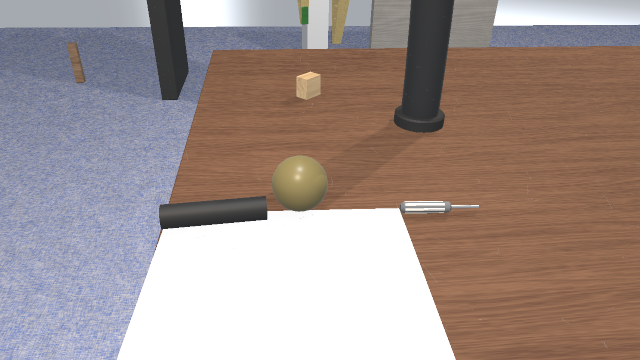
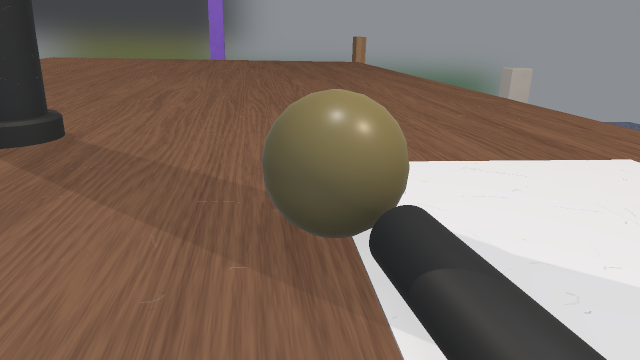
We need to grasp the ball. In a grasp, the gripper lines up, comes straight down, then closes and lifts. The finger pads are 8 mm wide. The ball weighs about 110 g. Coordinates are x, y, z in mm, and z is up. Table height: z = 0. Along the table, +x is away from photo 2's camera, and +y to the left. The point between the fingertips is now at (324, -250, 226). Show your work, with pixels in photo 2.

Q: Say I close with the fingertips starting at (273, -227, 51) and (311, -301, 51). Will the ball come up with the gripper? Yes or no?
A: Open fingertips: (288, 145) and (442, 130)
Their height above the table: 51 mm
Way in: clear.
The fingers overlap it by 17 mm from their tips.
They meet a corner or a slope.
That's too steep for friction to hold.
Answer: No
